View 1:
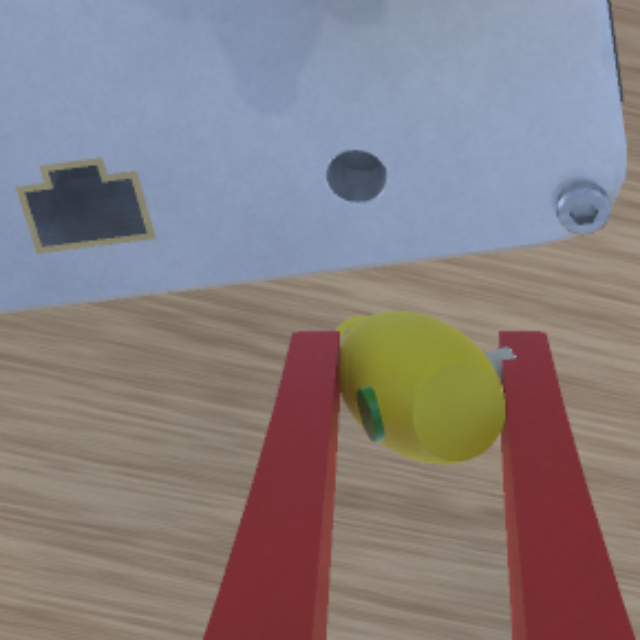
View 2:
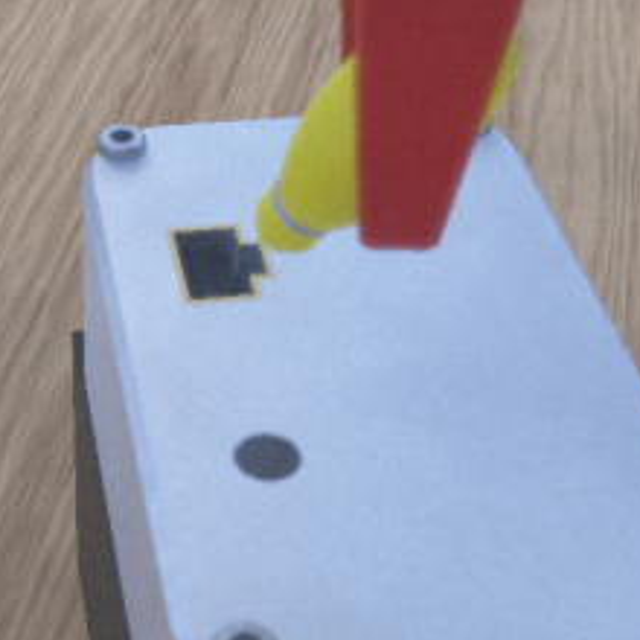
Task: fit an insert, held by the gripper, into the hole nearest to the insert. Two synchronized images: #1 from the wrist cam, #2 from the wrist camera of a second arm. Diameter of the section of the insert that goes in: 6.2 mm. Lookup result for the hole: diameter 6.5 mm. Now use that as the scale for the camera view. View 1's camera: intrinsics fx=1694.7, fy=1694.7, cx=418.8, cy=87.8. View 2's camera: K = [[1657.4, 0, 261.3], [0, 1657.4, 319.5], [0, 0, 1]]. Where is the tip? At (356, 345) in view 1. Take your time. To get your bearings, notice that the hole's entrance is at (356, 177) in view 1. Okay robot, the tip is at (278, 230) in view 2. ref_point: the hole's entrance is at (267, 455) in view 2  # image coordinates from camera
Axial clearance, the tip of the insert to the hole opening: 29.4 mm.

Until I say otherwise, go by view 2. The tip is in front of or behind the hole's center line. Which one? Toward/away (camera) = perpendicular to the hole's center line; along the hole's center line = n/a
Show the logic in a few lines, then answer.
View 2: tip at (278, 230), hole at (267, 455)
View 1: tip at (356, 345), hole at (356, 177)
Let g be the gap along the axis, d the offset away from view 2's camera, and s the offset to the right in view 2
s ≈ -0.7 mm
In view 2 it looks 19.2 mm out along the axis: 0.71 g + 0.71 d = 19.2
In view 1 it looks 2.3 mm across the axis (right is positive): -1.0 d - 0.06 s = 2.3
Solving: g = 29.3 mm, d = -2.3 mm
Answer: In front
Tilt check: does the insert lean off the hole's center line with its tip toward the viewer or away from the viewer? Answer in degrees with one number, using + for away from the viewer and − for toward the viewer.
19
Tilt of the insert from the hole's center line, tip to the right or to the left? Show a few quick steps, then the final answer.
Tip at (278, 230)
10 mm back along its center line: (337, 172)
If it were straight, that would be at (286, 132)
The difference has a component of 54.1 px to the right
At about 12.39 px/mm, that's 54.1 / 12.39 = 4.4 mm
Its rear end leans asin(4.4 / 10) = 26° that way, so its tip points to the left
Answer: Left
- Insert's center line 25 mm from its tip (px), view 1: (440, 400)
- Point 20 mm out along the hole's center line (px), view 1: (341, 280)
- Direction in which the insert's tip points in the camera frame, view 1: [-0.30, -0.03, 0.95]
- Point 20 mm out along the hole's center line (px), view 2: (280, 298)
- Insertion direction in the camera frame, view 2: [-0.06, 0.76, 0.65]
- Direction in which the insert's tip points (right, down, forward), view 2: [-0.47, 0.42, 0.78]
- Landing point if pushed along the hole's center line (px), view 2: (259, 471)
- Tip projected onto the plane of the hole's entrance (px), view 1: (376, 185)
